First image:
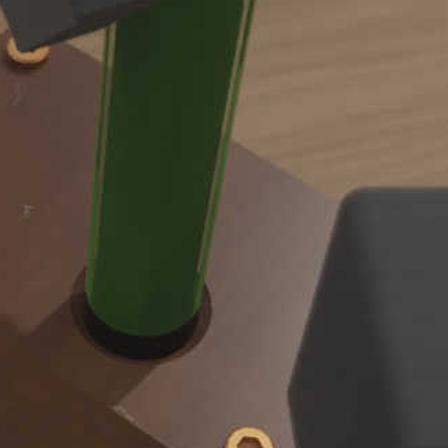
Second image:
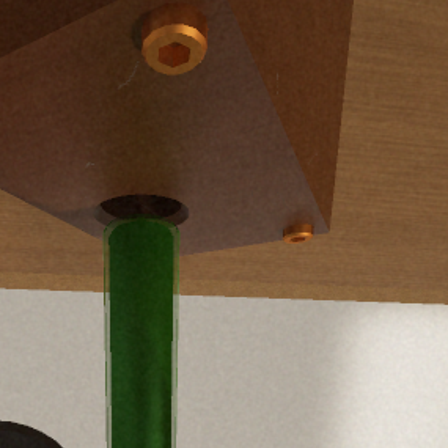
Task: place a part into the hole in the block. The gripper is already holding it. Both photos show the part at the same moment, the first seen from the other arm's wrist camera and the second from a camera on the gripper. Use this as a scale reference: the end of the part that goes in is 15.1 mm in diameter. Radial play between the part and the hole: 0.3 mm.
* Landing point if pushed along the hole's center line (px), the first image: (140, 303)
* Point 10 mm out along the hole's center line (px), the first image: (149, 261)
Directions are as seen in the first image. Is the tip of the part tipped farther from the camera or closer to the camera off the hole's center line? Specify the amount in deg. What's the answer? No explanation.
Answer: 3° closer
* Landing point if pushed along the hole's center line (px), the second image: (141, 214)
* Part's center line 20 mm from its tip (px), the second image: (141, 338)
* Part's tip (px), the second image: (141, 229)
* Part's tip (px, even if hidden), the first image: (142, 293)
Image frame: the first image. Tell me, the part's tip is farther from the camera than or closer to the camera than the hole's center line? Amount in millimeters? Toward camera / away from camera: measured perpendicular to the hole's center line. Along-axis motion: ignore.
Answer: 0.1 mm farther
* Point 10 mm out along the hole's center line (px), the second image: (141, 272)
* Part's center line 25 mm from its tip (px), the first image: (159, 167)
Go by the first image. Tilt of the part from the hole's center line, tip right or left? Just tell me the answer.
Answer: Right
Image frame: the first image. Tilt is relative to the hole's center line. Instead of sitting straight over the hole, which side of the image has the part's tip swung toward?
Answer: Right
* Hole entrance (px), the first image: (141, 304)
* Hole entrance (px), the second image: (141, 215)
